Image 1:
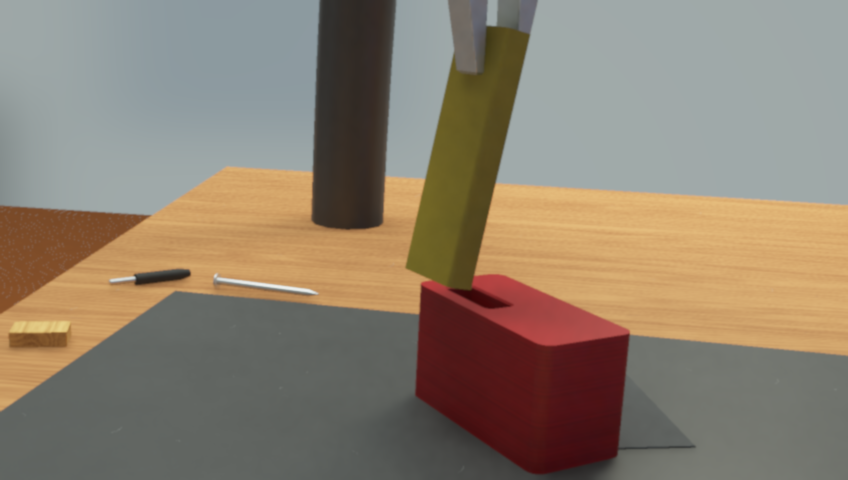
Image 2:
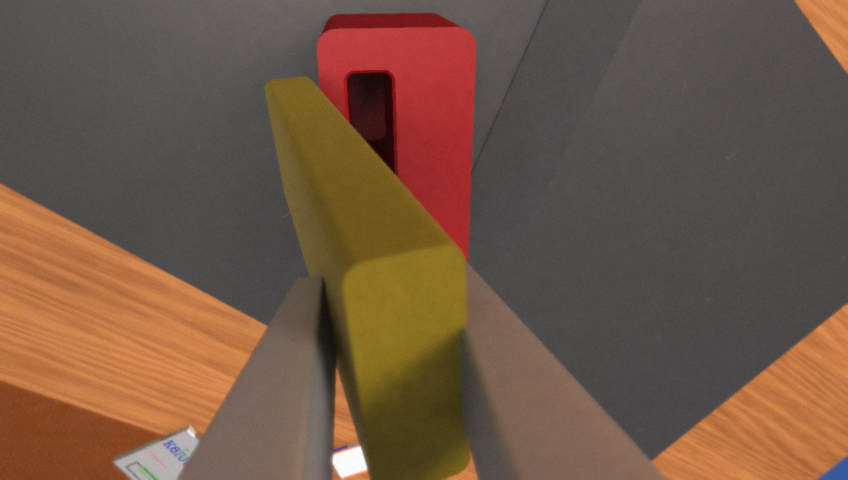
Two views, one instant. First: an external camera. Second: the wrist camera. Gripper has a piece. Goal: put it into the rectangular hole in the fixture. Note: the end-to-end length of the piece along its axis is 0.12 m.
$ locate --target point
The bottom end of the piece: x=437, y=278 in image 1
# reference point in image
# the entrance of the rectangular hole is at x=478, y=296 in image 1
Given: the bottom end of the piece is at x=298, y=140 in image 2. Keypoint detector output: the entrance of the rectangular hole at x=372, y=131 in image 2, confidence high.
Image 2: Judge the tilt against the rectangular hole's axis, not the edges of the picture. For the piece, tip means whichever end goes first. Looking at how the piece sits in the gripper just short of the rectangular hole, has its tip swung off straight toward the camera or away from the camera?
Its tip has swung 2° away from the camera.
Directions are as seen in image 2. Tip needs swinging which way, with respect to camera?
Toward the camera.
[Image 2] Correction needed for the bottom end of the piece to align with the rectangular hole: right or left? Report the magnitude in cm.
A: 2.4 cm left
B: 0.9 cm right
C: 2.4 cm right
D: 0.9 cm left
C
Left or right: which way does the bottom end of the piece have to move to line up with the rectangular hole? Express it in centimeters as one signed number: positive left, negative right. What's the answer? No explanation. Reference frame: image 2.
-2.4
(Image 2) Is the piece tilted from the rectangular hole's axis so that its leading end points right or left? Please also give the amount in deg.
left, 12 degrees
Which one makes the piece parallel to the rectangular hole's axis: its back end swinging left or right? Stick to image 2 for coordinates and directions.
left
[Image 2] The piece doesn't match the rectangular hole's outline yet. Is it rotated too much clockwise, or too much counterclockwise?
It's rotated too much counterclockwise.
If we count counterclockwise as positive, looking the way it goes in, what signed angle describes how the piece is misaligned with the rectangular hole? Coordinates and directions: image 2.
3°
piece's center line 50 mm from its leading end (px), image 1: x=460, y=175
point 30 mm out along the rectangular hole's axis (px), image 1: x=482, y=236
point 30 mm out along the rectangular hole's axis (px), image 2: x=375, y=159
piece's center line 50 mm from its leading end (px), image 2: x=324, y=195
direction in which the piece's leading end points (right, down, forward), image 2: [-0.32, -0.42, 0.85]
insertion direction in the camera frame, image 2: [-0.12, -0.45, 0.88]
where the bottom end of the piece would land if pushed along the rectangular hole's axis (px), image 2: x=301, y=130
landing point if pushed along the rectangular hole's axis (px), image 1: x=436, y=300
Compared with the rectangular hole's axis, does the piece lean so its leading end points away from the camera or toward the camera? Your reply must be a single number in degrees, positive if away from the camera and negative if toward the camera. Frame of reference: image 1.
-7
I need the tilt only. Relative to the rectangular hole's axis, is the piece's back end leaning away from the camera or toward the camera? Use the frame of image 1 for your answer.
away
